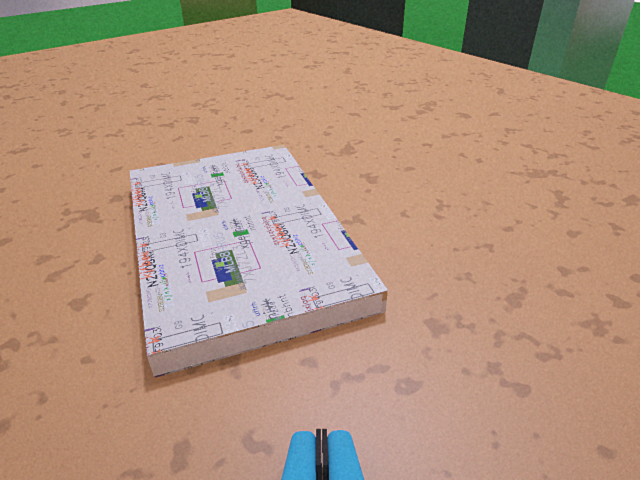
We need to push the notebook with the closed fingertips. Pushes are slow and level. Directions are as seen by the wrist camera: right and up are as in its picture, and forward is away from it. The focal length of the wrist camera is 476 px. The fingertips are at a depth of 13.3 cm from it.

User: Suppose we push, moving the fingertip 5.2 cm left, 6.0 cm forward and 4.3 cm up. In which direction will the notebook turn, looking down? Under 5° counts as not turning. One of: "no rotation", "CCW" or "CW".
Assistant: CW
